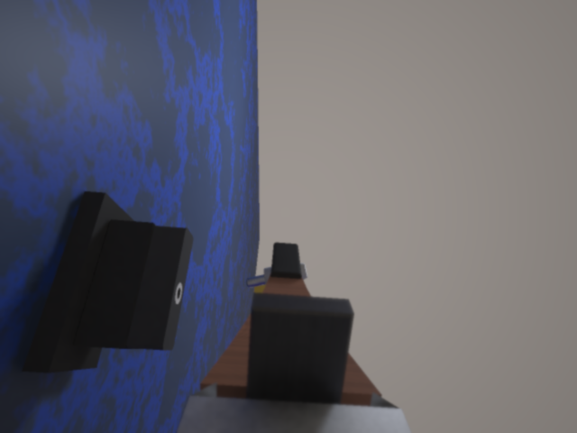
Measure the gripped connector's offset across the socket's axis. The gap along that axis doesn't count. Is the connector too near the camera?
Yes
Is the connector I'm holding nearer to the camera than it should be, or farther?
It's nearer than it should be.
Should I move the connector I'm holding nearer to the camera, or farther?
I should move it farther.
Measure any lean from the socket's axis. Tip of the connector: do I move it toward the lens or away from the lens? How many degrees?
Toward the lens, 9°
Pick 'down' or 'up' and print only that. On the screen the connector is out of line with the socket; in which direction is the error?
up
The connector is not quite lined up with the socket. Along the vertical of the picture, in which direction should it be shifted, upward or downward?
Downward
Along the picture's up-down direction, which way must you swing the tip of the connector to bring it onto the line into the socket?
Upward
